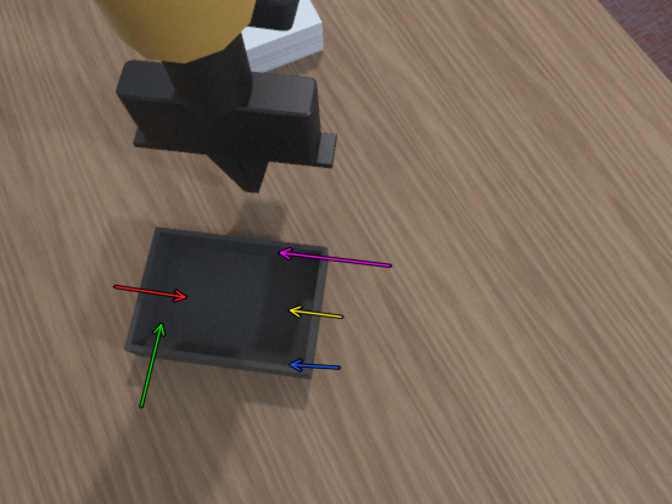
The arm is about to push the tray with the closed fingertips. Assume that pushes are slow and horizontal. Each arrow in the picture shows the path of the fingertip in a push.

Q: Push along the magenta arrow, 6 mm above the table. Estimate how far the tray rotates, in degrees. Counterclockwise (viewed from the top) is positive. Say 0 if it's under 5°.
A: 21
